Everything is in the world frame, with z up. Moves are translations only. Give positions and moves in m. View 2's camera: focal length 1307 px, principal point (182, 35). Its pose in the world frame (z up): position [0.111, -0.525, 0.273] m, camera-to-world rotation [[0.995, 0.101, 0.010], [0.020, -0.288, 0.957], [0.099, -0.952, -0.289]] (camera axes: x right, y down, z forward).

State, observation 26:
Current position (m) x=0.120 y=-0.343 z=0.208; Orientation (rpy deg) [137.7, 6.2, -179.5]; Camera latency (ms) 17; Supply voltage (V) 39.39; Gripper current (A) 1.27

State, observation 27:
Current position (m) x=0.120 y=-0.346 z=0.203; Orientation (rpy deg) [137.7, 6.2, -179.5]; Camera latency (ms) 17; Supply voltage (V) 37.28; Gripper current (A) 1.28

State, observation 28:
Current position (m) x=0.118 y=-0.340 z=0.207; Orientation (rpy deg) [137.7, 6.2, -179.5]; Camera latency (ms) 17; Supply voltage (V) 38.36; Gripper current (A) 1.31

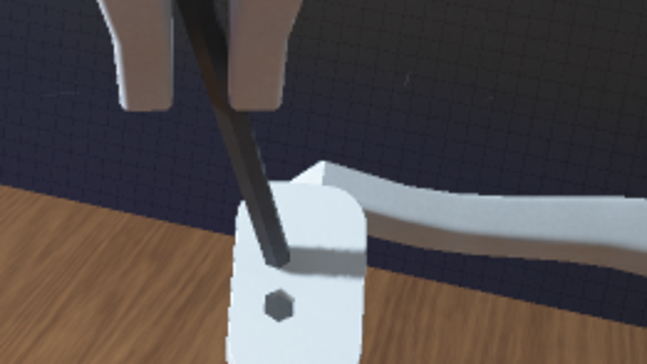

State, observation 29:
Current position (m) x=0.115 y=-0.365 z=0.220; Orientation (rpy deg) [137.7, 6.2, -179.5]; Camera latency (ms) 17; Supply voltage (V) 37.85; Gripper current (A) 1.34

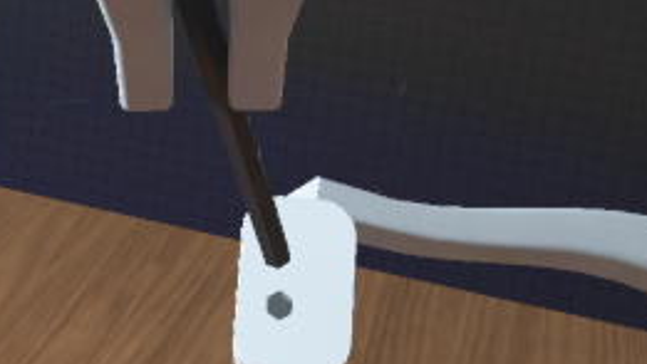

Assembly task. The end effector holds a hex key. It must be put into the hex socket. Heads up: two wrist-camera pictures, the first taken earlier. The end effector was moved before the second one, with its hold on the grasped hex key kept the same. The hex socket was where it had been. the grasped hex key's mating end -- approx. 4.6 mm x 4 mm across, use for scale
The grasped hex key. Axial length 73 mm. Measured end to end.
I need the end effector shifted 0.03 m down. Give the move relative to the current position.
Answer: x=0.000 y=0.000 z=-0.030
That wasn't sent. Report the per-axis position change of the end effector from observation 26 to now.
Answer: x=-0.005 y=-0.022 z=0.012
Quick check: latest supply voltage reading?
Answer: 37.85 V
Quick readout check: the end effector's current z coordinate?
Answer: 0.220 m
